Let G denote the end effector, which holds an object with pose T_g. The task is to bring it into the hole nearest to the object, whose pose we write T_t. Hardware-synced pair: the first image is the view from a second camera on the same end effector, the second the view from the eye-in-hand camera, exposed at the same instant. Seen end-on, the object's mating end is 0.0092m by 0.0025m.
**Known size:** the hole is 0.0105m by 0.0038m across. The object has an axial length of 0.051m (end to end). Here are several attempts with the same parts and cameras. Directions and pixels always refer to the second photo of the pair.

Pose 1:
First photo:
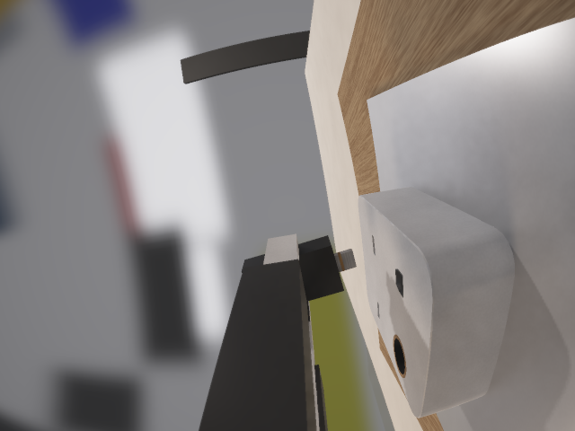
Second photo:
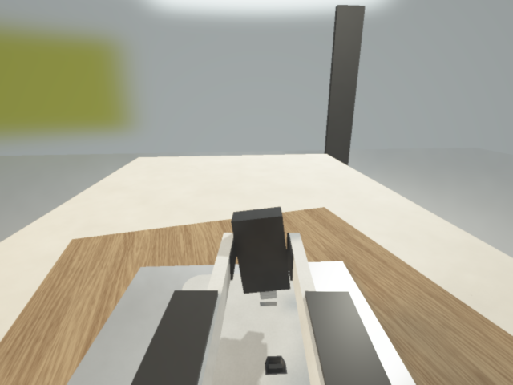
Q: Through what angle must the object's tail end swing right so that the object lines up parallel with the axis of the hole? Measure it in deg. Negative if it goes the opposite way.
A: 7
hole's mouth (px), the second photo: [268, 303]

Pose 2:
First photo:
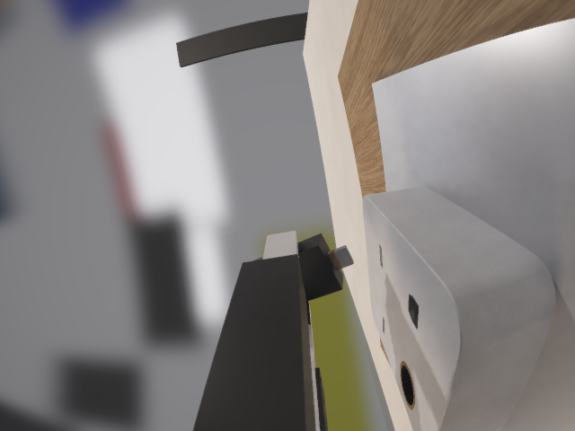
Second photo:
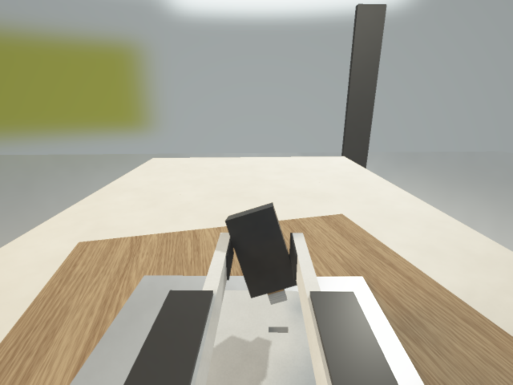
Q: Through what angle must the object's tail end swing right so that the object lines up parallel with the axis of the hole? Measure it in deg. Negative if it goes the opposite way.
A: 19
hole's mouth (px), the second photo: [278, 329]

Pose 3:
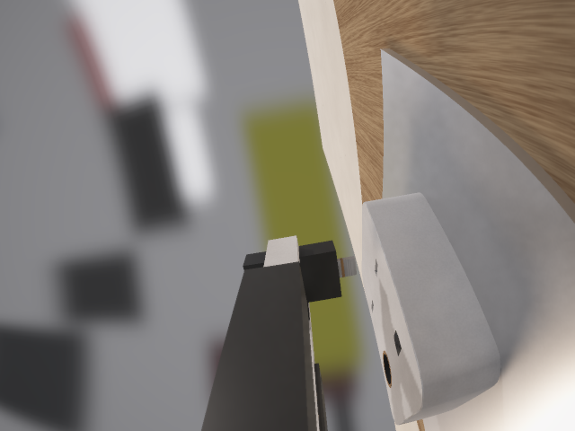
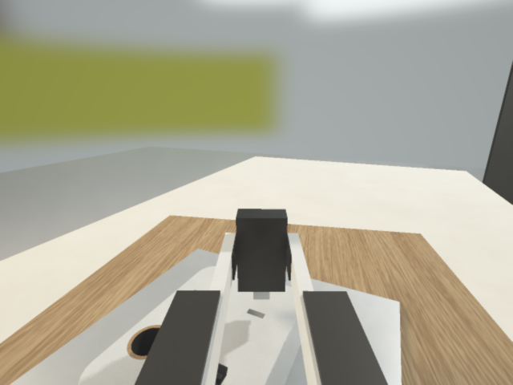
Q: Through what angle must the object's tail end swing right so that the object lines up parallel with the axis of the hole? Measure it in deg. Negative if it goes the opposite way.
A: 0
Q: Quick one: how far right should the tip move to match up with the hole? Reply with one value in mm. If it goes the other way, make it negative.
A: -3.2
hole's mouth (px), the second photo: [255, 313]

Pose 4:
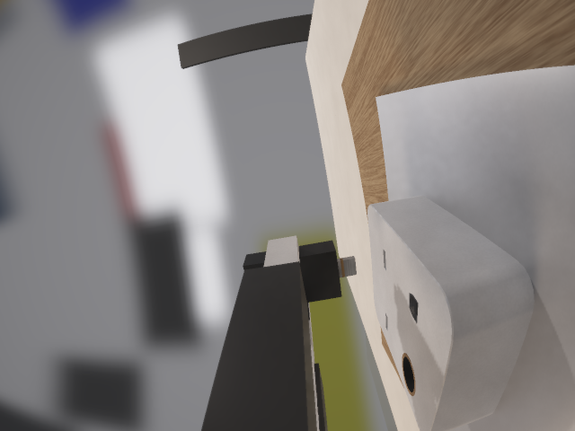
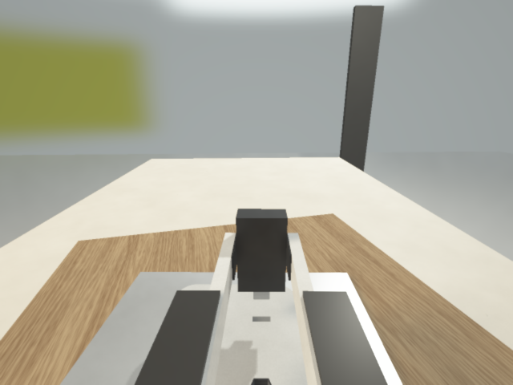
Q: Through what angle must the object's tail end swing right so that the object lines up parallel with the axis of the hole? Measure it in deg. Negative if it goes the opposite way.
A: 0
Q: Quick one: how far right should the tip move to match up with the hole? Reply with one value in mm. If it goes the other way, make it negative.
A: 0.0
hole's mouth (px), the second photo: [261, 319]
